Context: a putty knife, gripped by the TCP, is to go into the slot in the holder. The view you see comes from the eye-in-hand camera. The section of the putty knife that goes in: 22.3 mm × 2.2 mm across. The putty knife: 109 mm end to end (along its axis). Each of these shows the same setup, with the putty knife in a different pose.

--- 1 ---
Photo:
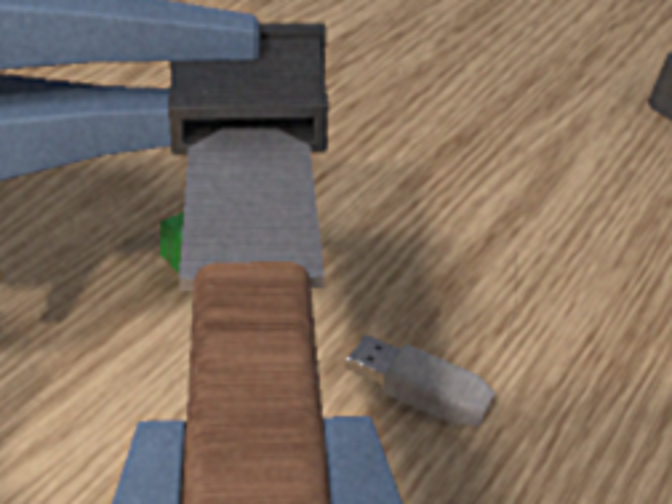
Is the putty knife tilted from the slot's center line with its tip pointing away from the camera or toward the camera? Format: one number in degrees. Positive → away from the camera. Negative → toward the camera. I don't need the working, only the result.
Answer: 0
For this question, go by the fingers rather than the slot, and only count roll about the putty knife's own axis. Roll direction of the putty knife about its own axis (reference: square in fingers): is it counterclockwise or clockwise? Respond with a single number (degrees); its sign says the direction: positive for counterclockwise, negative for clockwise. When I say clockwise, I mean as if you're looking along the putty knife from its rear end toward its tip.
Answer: 0
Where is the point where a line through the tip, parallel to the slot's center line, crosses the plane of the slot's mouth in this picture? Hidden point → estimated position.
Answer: (249, 131)
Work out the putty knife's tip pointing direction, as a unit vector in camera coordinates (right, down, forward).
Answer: [-0.03, -0.69, 0.73]

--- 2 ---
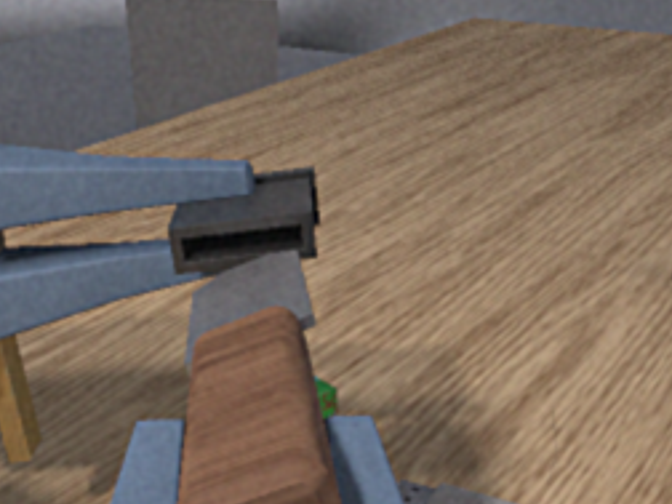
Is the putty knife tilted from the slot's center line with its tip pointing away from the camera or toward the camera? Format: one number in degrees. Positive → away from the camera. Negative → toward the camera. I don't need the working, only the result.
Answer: 3
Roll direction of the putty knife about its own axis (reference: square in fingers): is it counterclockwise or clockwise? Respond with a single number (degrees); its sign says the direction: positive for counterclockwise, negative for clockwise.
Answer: 21
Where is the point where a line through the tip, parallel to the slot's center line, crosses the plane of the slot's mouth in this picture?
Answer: (246, 261)
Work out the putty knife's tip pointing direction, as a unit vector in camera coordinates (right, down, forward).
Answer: [-0.04, -0.40, 0.91]

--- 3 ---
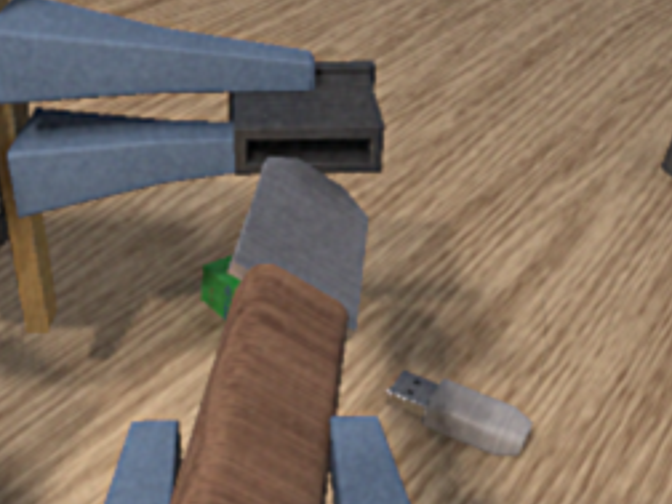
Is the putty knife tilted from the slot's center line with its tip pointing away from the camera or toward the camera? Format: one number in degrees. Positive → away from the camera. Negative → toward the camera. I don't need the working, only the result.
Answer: 2
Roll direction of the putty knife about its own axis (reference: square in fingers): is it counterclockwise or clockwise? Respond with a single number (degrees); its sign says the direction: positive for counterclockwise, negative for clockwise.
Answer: -30
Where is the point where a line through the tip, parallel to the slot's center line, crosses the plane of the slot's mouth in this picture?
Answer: (317, 157)
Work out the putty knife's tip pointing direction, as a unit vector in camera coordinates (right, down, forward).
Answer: [0.12, -0.60, 0.79]

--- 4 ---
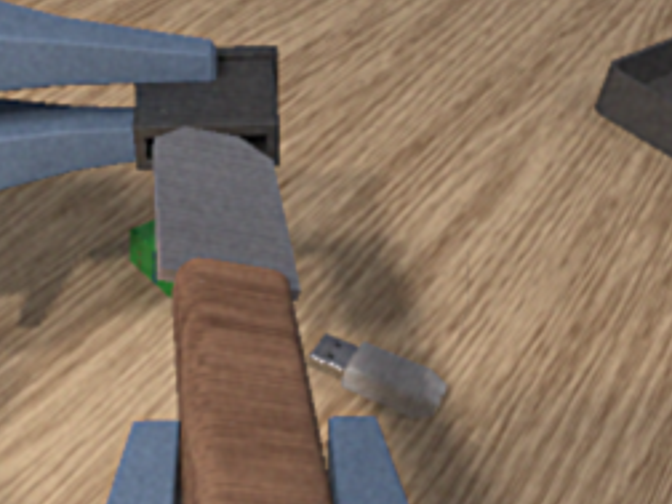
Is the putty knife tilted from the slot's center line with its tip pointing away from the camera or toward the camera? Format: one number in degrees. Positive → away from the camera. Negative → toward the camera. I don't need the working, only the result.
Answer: 0
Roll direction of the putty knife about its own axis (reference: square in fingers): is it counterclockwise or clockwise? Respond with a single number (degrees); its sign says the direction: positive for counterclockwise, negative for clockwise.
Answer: -15
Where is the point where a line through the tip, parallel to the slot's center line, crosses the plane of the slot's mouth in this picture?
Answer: (210, 101)
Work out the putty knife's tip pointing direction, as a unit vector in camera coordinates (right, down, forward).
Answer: [-0.11, -0.68, 0.73]

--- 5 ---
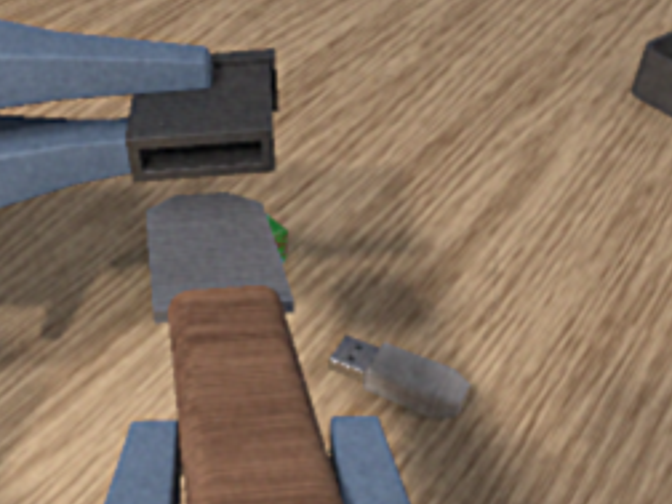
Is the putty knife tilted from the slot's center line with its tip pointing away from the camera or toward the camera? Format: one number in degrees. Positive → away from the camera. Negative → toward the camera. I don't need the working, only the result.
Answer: 10
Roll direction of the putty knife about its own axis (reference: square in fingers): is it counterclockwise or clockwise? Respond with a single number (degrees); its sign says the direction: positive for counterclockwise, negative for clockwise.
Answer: 0
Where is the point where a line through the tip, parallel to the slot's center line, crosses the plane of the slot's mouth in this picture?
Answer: (203, 165)
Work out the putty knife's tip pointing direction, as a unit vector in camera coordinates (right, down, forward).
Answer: [-0.13, -0.56, 0.82]

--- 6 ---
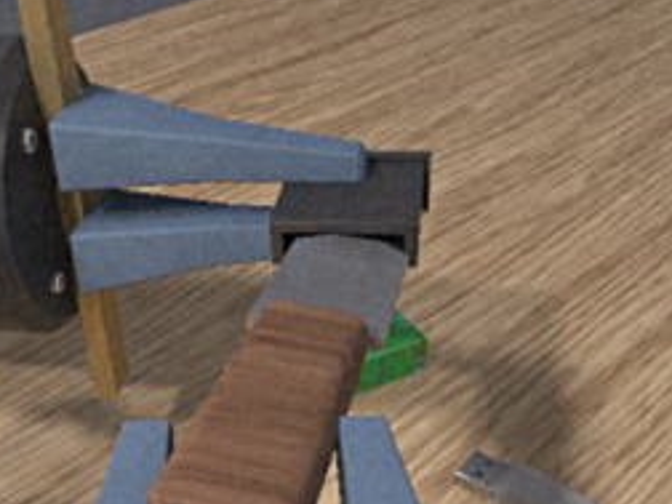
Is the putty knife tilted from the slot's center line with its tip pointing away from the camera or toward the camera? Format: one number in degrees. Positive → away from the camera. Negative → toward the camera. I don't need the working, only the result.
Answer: 8
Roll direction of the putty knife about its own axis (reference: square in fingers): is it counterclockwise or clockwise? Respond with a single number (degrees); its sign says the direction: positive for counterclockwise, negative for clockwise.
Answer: -6
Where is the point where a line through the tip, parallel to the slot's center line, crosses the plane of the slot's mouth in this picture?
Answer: (357, 239)
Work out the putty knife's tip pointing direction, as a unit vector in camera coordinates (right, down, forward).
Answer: [0.21, -0.46, 0.86]
